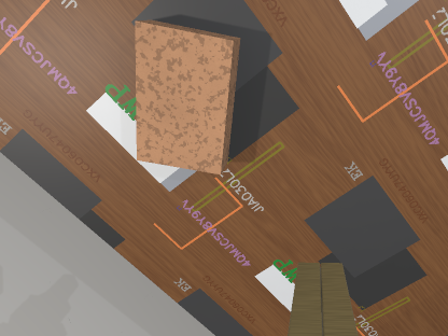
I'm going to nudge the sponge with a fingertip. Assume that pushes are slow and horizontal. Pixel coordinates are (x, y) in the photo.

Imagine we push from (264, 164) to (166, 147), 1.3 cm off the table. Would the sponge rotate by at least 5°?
Yes.

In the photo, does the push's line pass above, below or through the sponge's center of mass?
Below it

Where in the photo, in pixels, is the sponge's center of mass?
(187, 100)

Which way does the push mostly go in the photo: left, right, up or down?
left
